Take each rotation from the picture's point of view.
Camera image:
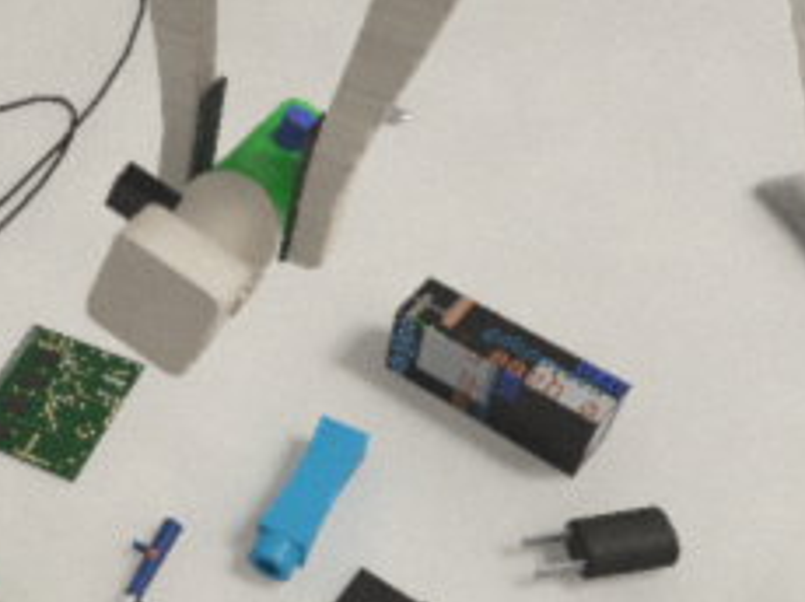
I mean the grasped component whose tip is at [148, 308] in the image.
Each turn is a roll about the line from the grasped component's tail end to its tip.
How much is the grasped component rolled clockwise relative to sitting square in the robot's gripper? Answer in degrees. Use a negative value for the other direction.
15
